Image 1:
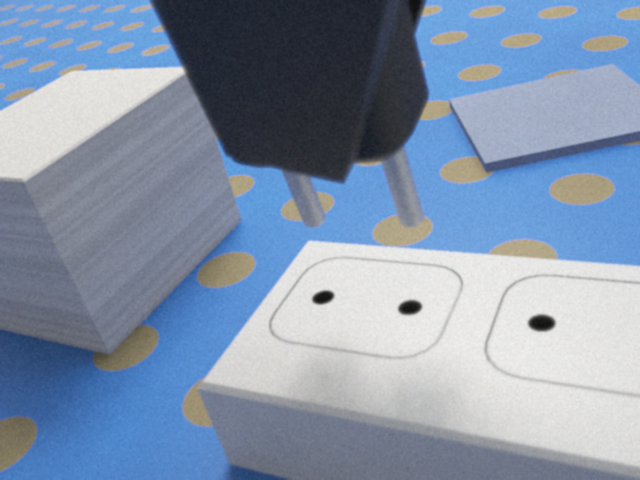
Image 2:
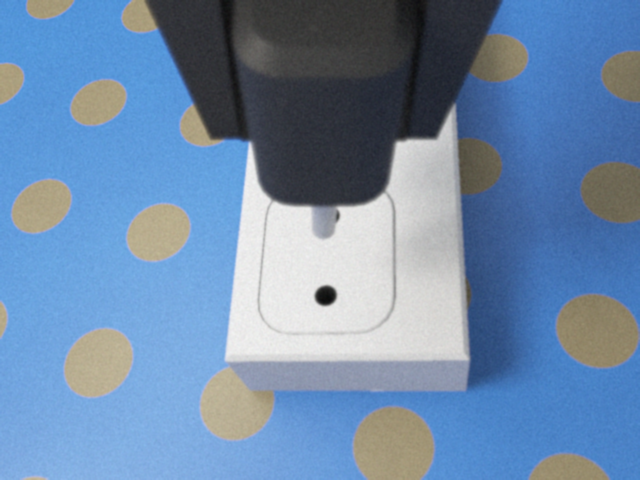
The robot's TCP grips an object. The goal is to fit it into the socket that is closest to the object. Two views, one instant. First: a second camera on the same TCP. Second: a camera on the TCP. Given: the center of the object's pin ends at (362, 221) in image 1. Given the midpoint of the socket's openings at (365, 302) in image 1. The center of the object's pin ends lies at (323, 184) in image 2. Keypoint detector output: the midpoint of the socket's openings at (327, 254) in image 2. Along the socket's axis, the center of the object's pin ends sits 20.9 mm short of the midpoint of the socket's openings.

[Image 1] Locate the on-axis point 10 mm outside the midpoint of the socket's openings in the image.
(356, 262)
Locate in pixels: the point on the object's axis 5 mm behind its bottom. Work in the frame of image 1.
(354, 200)
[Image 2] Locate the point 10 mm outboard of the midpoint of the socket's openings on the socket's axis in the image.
(320, 232)
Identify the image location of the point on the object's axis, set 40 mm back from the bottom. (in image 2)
(323, 40)
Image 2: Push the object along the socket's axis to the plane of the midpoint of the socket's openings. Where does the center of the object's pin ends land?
(337, 236)
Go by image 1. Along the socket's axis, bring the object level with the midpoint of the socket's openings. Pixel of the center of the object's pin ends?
(381, 311)
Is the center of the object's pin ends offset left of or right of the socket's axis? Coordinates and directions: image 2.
Right
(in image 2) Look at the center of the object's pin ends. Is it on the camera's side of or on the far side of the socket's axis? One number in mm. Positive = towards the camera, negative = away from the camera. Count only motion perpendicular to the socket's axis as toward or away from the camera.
-3.5
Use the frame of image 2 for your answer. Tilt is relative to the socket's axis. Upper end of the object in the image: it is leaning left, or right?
right
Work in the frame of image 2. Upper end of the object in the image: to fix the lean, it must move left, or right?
left
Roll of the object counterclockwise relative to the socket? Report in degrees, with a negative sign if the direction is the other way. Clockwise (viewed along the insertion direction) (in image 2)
2
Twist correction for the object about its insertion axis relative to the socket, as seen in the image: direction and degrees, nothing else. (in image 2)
clockwise 2°
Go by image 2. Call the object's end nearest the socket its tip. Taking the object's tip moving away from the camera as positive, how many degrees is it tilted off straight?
5°
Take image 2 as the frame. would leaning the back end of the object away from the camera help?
yes
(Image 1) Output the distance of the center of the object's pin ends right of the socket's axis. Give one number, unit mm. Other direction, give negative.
2.7
